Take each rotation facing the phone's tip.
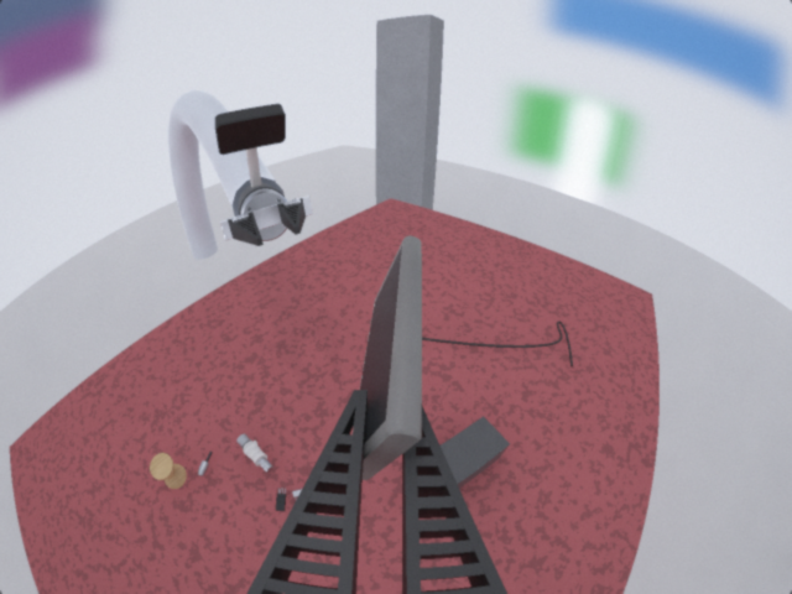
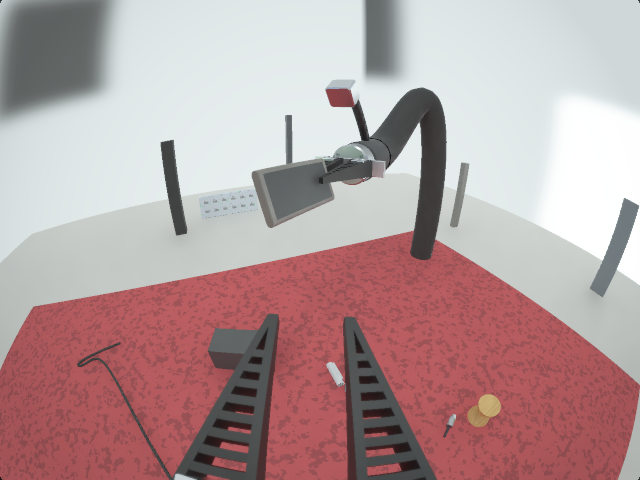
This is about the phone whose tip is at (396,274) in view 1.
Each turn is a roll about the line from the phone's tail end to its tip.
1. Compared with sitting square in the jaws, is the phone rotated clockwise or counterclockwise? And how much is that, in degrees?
counterclockwise, 19.1°
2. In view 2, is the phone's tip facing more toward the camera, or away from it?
toward
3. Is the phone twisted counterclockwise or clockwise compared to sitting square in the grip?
counterclockwise
